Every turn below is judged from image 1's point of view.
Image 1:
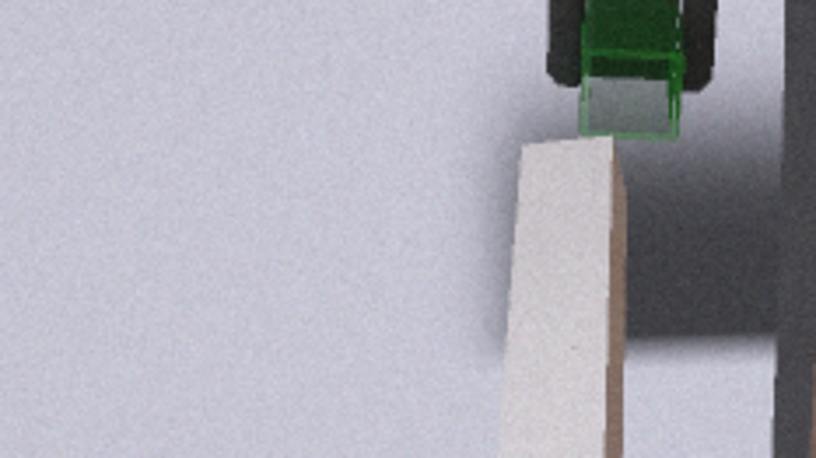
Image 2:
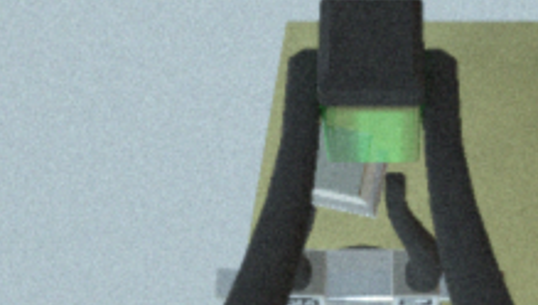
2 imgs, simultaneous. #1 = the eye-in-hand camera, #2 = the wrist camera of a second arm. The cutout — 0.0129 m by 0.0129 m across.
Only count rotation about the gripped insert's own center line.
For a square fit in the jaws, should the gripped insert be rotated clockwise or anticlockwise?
clockwise
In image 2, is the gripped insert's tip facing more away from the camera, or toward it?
toward
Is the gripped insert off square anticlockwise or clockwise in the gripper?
anticlockwise
